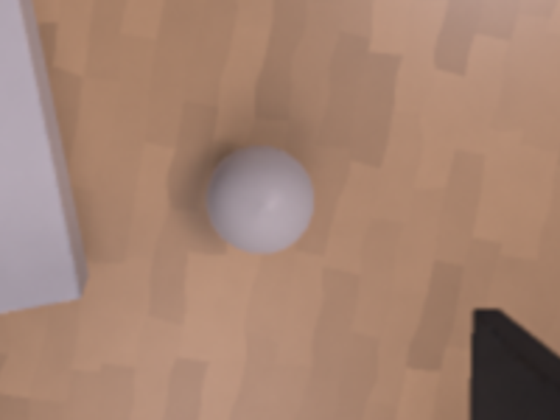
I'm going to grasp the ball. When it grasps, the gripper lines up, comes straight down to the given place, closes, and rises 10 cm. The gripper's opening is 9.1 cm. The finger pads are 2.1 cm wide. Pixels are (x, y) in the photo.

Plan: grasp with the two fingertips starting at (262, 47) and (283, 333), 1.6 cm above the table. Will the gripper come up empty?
No.
